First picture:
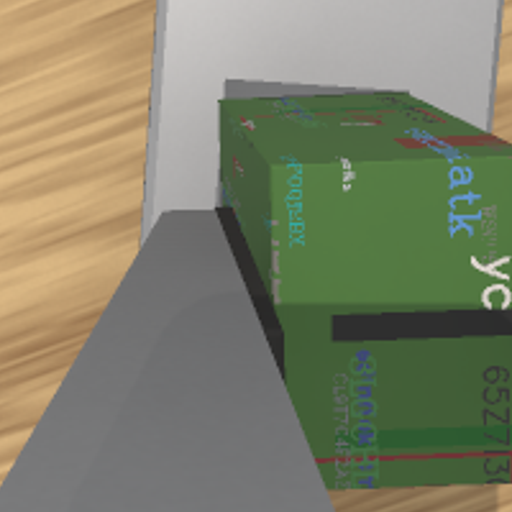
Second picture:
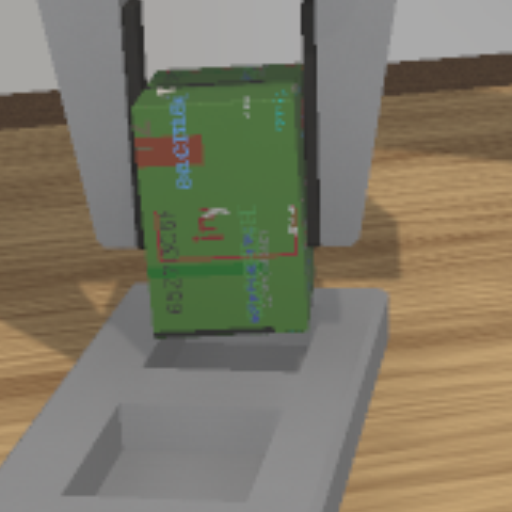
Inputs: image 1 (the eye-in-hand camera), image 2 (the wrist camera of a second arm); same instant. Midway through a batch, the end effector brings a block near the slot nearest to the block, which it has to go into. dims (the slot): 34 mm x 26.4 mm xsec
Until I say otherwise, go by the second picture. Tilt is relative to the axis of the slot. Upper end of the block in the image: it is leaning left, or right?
left

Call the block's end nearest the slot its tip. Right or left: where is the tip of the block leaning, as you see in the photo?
right

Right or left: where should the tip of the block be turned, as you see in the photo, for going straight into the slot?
left

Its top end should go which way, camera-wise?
Toward the camera.

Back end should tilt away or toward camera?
toward
